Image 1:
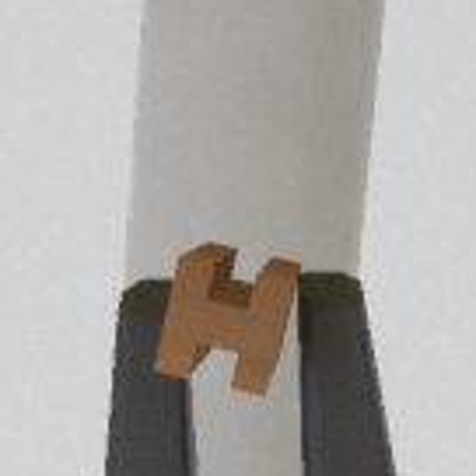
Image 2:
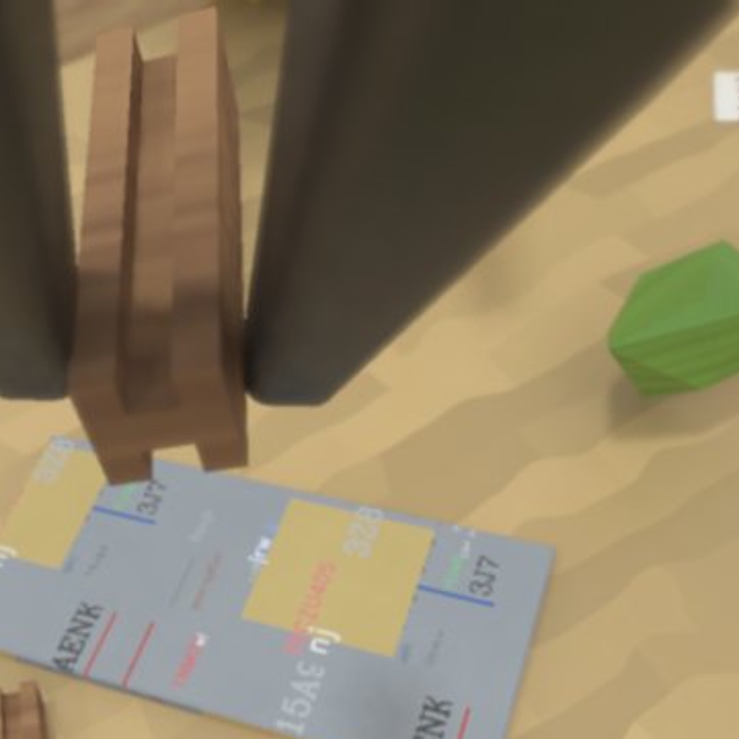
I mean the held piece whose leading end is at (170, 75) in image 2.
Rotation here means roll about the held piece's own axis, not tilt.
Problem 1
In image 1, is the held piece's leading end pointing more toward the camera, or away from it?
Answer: Toward
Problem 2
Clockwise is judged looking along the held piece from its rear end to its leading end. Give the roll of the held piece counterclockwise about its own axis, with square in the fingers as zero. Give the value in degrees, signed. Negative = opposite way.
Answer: +15
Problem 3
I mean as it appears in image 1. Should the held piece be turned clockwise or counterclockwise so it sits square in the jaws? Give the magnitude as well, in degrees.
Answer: Counterclockwise, 15°
